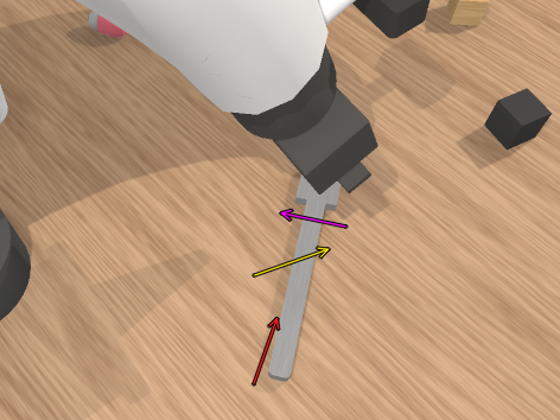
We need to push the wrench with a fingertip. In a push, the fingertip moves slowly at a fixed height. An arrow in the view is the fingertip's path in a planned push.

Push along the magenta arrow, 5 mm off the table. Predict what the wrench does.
It slides, and turns counterclockwise by about 25° (seen from above).
